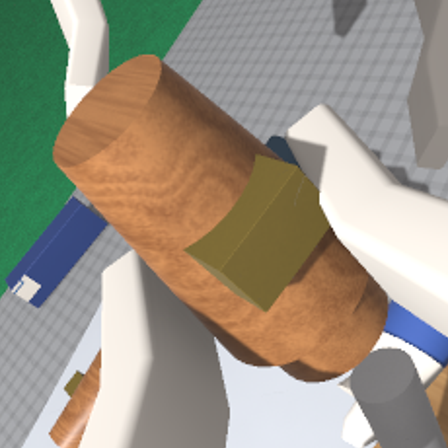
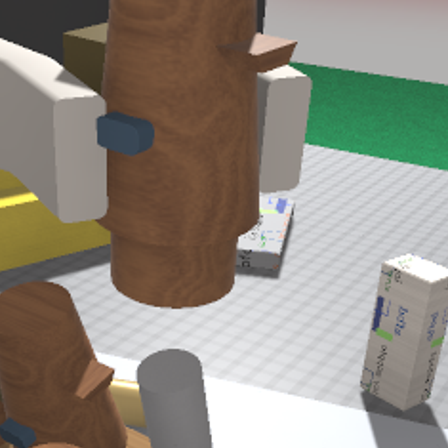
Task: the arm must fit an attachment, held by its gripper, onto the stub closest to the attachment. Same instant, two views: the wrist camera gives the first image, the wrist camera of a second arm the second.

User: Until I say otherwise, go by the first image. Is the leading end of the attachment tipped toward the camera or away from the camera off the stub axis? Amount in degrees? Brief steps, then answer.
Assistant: If it were straight, the attachment would be seen about 45° from end-on
It's seen about 43° from end-on
Its rear end leans 45 - 43 = 2° toward the camera, so its leading end points away from the camera
Answer: 2° away
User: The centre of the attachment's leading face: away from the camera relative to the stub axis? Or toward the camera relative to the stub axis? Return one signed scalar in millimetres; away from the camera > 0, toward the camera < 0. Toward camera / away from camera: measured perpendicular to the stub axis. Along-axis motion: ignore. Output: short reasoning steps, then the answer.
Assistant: The first image: leading end at (331, 324), stub at (381, 374)
The second image: leading end at (172, 278), stub at (168, 370)
Let g be the gap along the axis, d the offset away from the first image's camera, and s the offset to the right in the first image
s ≈ -4.8 mm
In the first image it looks 14.1 mm out along the axis: 0.63 g + 0.78 d + 0.02 s = 14.1
In the second image it looks 19.2 mm out along the axis: 0.75 g - 0.61 d - 0.24 s = 19.2
Solving: g = 23.5 mm, d = -0.7 mm
Answer: -0.7
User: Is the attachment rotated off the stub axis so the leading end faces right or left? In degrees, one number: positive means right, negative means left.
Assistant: 12
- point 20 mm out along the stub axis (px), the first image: (355, 320)
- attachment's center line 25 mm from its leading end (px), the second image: (177, 164)
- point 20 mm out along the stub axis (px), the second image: (156, 301)
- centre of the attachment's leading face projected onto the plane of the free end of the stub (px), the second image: (185, 360)
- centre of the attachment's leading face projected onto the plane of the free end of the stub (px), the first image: (363, 387)
